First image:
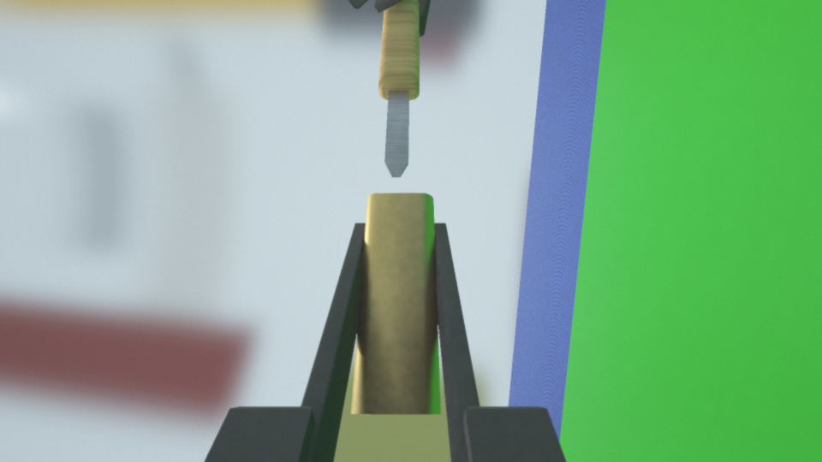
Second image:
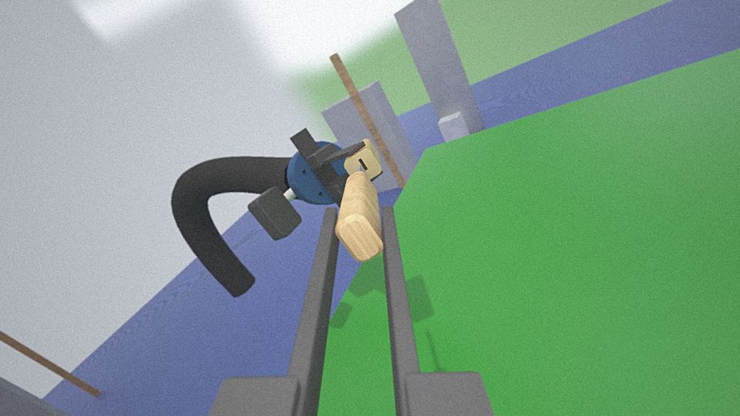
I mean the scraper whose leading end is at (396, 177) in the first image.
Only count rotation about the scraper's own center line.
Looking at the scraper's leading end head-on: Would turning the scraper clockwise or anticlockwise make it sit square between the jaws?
anticlockwise

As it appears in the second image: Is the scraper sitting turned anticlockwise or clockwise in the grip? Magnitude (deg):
anticlockwise, 31°

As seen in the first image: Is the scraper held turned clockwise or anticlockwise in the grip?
clockwise

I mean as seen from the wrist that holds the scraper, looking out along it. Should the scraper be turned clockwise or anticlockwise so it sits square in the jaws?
clockwise
